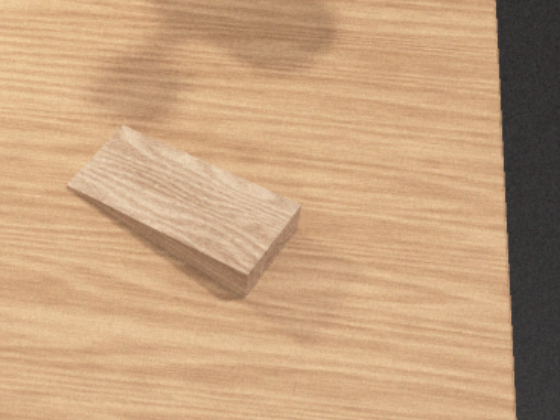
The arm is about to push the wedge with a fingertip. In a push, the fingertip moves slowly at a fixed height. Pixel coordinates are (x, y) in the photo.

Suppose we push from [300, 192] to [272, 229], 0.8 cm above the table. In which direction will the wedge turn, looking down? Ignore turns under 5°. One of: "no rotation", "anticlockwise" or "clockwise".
clockwise
